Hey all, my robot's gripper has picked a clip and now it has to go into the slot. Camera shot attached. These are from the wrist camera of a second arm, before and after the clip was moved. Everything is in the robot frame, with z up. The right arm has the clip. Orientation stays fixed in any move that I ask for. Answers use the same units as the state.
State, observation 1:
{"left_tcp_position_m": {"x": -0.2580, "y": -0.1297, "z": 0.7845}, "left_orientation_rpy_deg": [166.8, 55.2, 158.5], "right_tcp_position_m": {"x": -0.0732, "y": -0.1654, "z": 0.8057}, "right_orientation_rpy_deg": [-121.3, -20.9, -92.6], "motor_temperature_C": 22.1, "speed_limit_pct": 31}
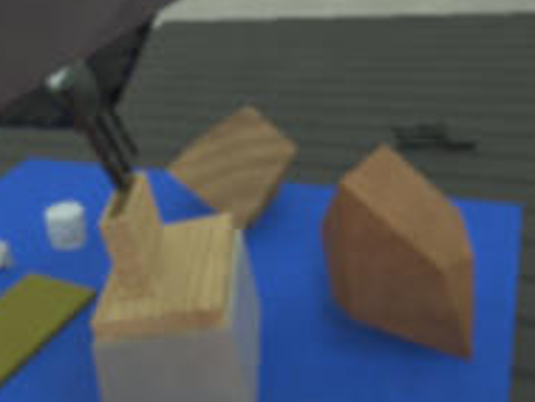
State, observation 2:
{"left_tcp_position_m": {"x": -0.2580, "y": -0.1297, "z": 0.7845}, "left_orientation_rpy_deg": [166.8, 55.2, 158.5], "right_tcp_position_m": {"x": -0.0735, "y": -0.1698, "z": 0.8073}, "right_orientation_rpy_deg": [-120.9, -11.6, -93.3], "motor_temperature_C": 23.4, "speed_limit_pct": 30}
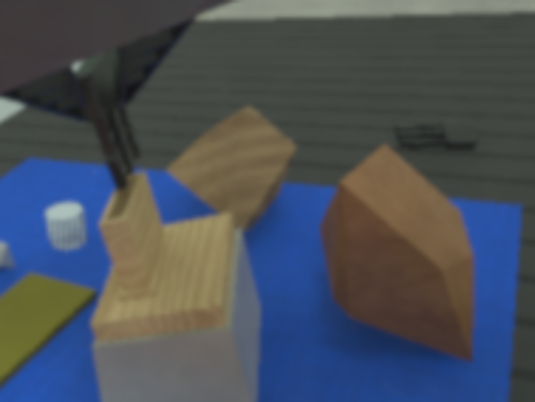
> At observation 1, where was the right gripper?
{"x": -0.0732, "y": -0.1654, "z": 0.8057}

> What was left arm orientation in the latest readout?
[166.8, 55.2, 158.5]

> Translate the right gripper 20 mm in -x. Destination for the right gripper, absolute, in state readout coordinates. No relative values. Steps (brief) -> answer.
Now at {"x": -0.0735, "y": -0.1698, "z": 0.8073}
Move by {"x": -0.0200, "y": 0.0000, "z": 0.0000}
x: -0.0735 - 0.0200 = -0.0935
y: -0.1698 + 0.0000 = -0.1698
z: 0.8073 + 0.0000 = 0.8073
Final answer: {"x": -0.0935, "y": -0.1698, "z": 0.8073}
